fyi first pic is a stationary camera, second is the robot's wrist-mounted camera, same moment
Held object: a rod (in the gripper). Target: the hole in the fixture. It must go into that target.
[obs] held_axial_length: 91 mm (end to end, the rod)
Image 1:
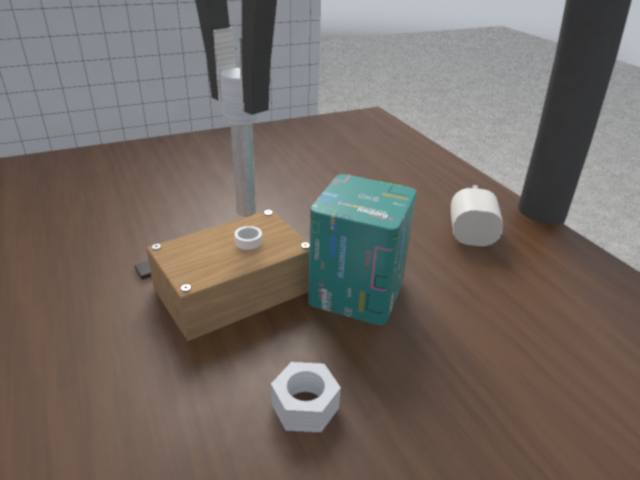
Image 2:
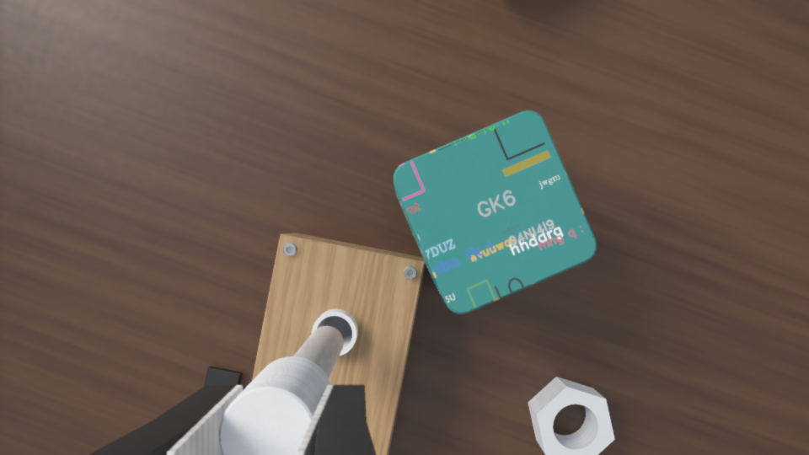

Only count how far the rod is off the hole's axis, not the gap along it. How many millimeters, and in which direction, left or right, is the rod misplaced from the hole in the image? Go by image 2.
1 mm, left
